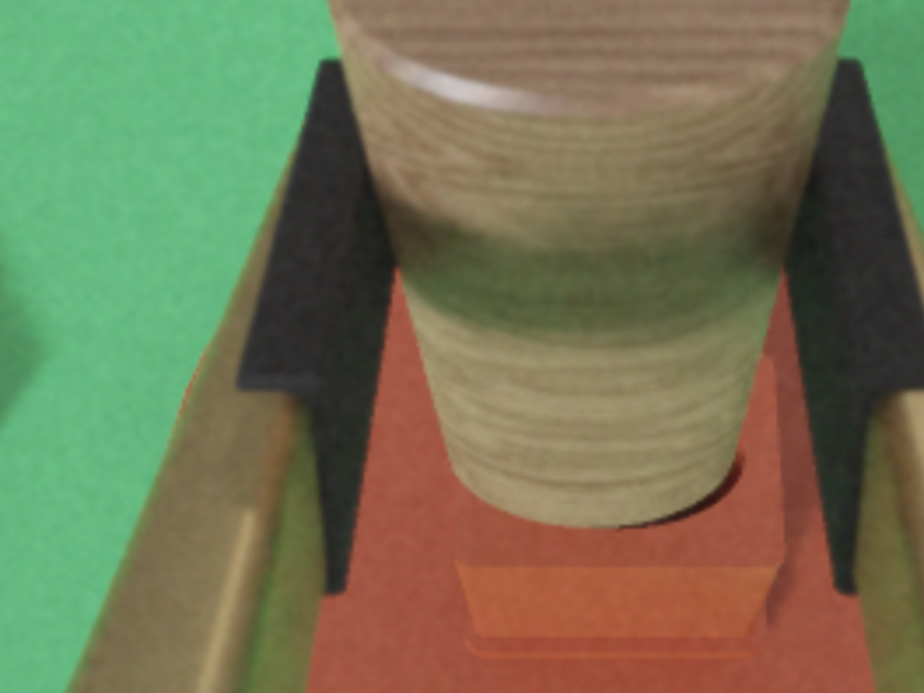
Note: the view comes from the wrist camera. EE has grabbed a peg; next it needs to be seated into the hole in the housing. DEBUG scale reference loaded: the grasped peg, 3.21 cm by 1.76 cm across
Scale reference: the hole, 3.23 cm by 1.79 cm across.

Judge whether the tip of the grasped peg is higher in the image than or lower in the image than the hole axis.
Lower
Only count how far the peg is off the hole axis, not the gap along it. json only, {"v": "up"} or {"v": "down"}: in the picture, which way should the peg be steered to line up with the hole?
{"v": "up"}
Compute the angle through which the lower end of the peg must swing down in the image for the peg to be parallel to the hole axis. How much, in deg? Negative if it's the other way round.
0.0
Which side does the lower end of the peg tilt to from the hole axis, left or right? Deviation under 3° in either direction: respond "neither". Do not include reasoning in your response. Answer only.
neither
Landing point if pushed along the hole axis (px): (591, 505)
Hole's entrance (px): (618, 456)
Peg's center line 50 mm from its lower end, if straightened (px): (591, 288)
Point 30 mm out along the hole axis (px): (621, 383)
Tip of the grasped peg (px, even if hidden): (591, 447)
